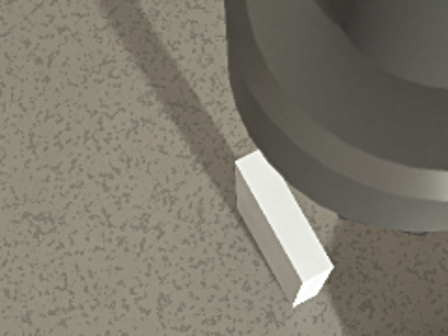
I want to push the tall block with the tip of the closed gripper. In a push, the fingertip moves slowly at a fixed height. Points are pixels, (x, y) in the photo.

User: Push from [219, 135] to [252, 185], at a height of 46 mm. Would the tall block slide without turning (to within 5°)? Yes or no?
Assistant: Yes
